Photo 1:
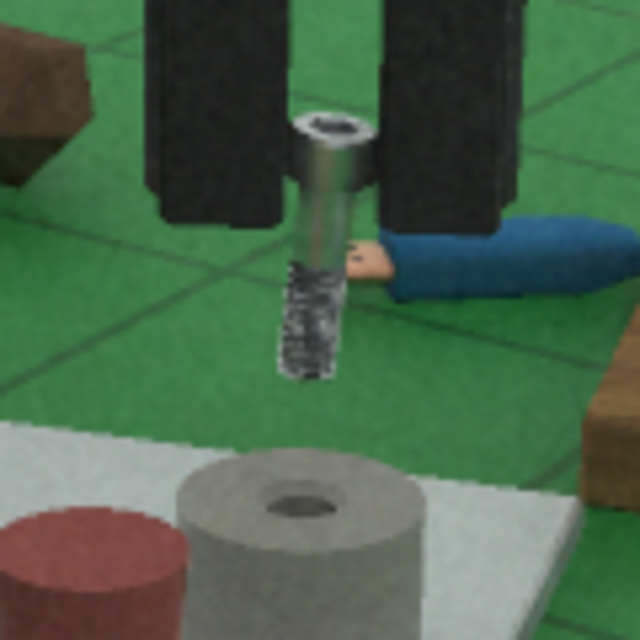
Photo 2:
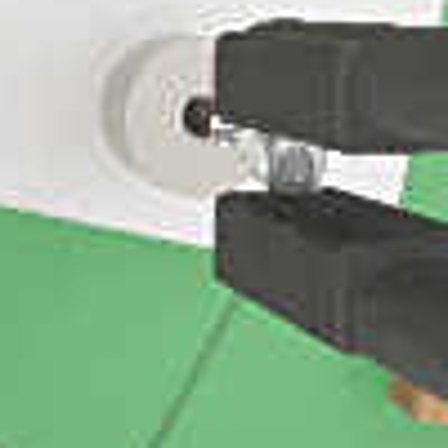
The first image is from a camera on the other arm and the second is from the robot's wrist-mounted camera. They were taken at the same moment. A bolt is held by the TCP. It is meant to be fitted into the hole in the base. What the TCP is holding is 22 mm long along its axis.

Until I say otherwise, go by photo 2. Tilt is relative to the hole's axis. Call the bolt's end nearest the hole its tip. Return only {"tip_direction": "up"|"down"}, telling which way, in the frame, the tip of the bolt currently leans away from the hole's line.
{"tip_direction": "up"}

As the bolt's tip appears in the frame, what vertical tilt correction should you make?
Tip tilted down

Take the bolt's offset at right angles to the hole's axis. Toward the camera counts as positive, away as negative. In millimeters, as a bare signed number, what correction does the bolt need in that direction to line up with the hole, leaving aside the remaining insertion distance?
-1.1

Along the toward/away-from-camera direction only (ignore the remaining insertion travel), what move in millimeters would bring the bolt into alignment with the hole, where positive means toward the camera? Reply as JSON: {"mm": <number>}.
{"mm": -1.1}

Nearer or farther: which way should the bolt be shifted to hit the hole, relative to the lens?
Farther
